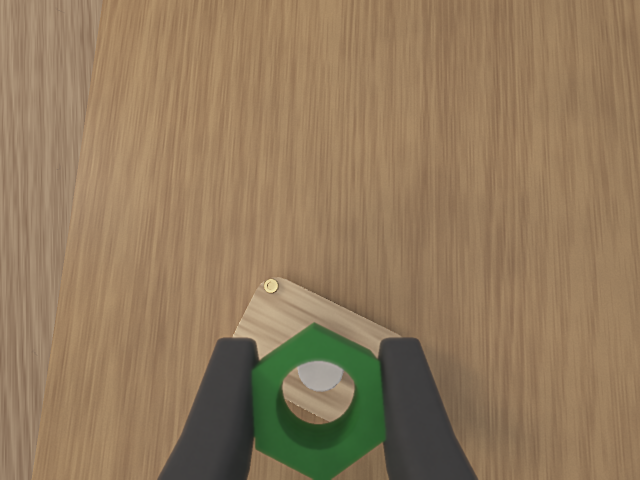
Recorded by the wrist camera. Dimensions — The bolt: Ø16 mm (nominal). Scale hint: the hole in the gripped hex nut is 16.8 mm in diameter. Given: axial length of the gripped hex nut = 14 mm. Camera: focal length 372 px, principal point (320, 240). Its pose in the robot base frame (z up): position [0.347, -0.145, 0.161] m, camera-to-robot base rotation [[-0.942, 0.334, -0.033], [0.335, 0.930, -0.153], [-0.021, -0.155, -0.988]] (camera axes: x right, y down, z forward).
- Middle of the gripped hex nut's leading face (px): (318, 386)
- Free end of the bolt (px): (320, 367)
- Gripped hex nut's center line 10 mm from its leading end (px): (318, 399)
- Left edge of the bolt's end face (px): (298, 367)
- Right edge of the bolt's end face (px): (342, 367)
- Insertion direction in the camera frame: [0.02, 0.16, 0.99]
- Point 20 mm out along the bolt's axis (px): (319, 380)
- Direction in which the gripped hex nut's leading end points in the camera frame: [0.00, 0.12, 0.99]

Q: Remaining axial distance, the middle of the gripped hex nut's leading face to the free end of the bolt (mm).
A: Can't tell exactly from nearly end-on: roughly 30 to 44 mm. A look from the side would help.
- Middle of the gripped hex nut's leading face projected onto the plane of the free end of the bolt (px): (321, 360)

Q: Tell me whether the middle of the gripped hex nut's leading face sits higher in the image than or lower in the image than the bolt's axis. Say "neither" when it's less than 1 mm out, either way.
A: Higher

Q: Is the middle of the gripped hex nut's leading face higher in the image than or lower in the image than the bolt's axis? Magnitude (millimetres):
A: 2.4 mm higher

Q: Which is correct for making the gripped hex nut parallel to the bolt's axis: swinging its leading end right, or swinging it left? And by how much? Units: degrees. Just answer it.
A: 1° right

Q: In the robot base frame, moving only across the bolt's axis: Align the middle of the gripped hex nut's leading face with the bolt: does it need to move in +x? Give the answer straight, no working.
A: Yes

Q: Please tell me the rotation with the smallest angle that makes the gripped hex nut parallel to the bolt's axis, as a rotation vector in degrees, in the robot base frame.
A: [2, 0, 0]

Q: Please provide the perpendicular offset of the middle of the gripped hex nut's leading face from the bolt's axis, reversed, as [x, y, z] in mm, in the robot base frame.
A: [1.0, 2.2, 0.0]
